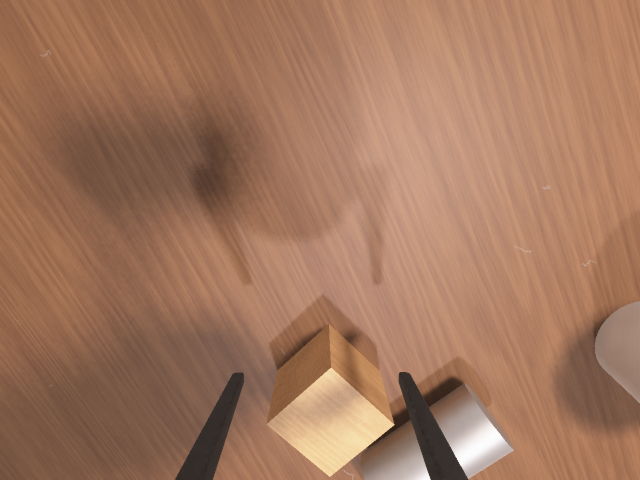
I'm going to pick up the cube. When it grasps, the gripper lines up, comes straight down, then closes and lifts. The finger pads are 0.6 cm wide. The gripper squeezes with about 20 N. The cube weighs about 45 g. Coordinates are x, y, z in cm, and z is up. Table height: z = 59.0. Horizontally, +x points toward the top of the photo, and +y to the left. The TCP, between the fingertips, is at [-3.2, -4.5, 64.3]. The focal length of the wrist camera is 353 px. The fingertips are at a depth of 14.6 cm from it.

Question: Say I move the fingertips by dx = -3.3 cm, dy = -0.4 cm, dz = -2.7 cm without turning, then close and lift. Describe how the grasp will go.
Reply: It's held firmly, and lifts cleanly.

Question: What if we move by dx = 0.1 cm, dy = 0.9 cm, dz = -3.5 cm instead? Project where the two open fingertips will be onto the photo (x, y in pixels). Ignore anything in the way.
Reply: [240, 332] and [366, 332]

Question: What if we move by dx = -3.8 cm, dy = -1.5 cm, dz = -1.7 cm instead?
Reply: [286, 425] and [418, 425]

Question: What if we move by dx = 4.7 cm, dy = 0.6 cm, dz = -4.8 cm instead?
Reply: [248, 240] and [372, 239]

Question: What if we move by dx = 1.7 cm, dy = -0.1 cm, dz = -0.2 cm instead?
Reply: [244, 337] and [401, 337]

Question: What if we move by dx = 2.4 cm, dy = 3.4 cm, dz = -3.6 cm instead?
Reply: [188, 291] and [316, 291]
